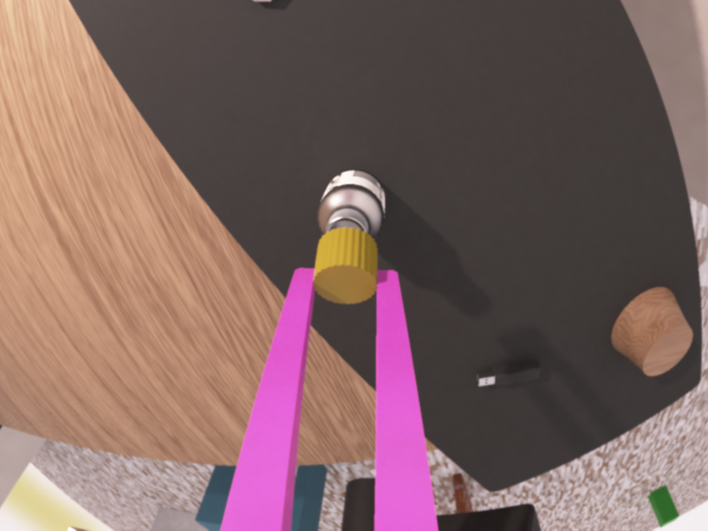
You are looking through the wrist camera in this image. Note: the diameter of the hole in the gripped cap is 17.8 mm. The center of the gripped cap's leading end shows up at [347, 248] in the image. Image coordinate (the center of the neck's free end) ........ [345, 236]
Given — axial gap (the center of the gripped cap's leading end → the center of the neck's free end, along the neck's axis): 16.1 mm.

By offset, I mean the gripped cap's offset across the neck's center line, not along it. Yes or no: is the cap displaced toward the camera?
Yes
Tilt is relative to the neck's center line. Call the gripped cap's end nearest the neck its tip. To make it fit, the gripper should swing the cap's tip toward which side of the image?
Right
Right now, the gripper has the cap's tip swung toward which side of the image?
Left
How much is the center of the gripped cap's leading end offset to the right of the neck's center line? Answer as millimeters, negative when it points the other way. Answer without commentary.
1.8
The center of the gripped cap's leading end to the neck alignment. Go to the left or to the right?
Left
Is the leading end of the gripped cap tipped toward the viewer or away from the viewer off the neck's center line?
Toward
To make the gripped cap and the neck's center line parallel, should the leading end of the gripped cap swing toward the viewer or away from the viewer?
Away
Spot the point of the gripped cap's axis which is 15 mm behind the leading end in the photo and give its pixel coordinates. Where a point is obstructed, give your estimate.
[345, 280]
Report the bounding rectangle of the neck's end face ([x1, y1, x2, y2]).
[325, 217, 366, 254]
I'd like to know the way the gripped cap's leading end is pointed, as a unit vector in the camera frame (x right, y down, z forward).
[0.02, -0.67, 0.74]
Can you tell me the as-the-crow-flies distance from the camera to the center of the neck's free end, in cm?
15.5 cm
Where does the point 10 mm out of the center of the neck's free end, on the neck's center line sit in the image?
[343, 247]
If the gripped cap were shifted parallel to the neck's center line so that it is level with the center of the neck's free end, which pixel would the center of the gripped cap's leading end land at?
[351, 230]
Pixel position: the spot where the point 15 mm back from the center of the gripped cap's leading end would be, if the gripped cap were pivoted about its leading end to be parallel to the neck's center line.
[343, 268]
